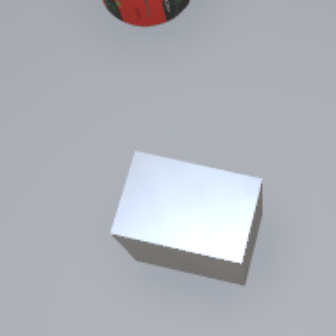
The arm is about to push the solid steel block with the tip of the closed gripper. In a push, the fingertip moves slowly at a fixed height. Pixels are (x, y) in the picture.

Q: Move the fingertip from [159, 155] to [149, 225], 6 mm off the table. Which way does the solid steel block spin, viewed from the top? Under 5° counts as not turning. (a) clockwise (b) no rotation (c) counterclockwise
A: c
